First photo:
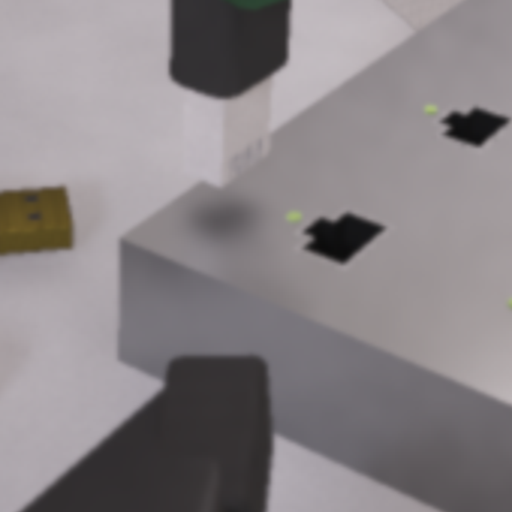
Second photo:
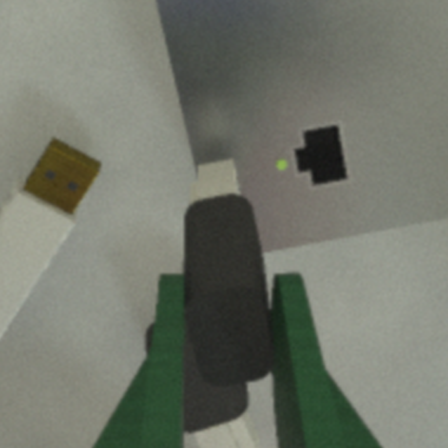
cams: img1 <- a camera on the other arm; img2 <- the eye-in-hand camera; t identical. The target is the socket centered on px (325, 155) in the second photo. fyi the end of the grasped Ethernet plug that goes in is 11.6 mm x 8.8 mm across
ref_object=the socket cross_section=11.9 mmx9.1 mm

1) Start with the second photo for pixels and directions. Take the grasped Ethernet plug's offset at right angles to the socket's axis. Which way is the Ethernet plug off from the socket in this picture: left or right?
left
